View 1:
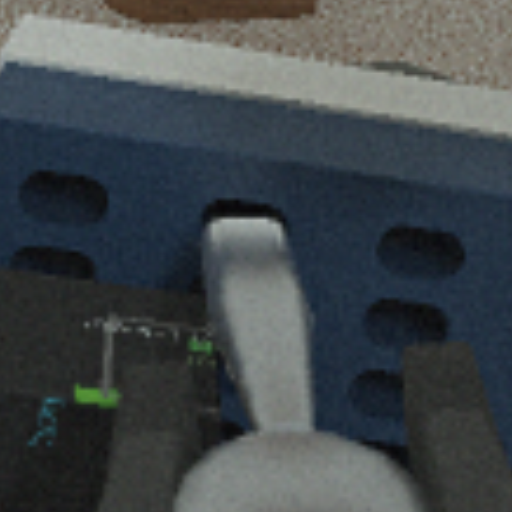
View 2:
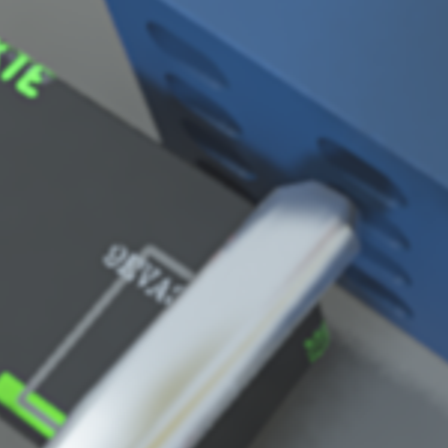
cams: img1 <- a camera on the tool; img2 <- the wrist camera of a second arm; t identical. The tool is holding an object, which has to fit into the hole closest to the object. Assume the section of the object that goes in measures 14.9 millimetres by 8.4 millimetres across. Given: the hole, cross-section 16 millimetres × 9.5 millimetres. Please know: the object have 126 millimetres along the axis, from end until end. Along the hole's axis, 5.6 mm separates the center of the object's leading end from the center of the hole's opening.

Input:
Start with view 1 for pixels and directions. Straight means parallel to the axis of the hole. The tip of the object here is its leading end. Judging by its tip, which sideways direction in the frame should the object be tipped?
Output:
Right
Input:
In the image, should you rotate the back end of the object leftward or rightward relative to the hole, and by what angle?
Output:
Leftward, 3°
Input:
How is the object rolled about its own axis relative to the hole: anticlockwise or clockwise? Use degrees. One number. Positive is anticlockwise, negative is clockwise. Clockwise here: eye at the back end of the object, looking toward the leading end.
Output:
9
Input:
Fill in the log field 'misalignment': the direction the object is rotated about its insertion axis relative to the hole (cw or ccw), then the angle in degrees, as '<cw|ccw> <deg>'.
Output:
ccw 9
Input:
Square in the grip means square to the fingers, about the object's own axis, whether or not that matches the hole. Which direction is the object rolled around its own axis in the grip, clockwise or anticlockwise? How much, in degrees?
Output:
clockwise, 5 degrees
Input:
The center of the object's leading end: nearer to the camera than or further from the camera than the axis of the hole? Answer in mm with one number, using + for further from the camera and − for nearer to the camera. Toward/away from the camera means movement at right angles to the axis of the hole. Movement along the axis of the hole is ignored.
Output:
-0.3
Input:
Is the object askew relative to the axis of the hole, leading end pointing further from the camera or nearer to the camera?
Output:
further
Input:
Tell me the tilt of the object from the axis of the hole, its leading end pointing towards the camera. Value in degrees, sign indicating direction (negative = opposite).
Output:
-5
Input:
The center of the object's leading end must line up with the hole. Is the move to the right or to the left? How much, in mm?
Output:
right, 0.3 mm
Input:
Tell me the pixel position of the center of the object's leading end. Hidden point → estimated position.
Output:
(242, 236)
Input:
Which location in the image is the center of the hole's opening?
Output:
(243, 226)
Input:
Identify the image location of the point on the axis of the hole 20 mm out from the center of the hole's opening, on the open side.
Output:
(246, 269)
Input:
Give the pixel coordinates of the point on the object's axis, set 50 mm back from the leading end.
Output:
(263, 333)
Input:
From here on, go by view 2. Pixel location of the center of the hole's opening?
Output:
(361, 173)
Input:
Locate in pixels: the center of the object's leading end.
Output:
(334, 200)
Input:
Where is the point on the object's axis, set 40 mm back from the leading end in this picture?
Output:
(136, 424)
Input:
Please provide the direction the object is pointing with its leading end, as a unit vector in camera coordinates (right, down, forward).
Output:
[0.58, -0.68, 0.44]
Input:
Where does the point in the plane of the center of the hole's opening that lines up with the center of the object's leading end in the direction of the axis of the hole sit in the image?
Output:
(359, 171)
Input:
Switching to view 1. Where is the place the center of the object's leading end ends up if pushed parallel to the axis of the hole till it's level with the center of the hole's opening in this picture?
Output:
(241, 225)
